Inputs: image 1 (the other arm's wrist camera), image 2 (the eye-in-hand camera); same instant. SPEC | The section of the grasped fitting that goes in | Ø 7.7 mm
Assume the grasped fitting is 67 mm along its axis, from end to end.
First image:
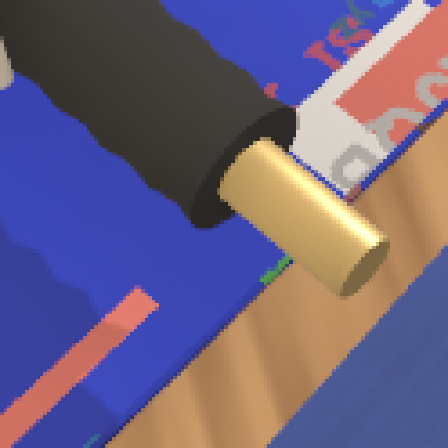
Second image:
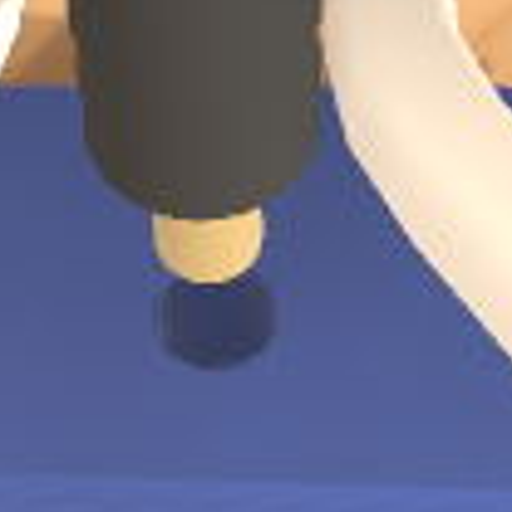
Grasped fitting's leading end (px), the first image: (365, 269)
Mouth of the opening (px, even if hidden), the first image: (432, 311)
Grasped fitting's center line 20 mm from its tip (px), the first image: (221, 148)
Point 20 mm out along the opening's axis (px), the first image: (274, 195)
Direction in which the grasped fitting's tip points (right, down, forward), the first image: [0.75, 0.58, -0.32]
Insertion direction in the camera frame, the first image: [0.79, 0.54, -0.29]
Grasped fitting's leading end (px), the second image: (208, 236)
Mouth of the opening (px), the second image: (216, 310)
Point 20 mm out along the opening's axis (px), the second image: (189, 171)
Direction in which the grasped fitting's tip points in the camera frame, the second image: [0.05, 0.66, 0.75]
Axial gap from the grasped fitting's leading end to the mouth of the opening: 8.3 mm
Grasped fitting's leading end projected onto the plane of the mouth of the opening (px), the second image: (218, 291)
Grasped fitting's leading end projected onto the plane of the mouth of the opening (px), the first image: (431, 317)

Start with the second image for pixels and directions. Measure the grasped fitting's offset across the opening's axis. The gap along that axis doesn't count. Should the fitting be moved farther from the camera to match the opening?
No

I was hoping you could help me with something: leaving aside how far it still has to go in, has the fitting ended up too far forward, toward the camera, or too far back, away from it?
back

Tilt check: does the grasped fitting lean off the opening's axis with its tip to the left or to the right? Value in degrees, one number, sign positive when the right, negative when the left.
-4

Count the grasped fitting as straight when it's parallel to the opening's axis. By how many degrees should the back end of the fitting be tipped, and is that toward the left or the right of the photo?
4°, toward the left.
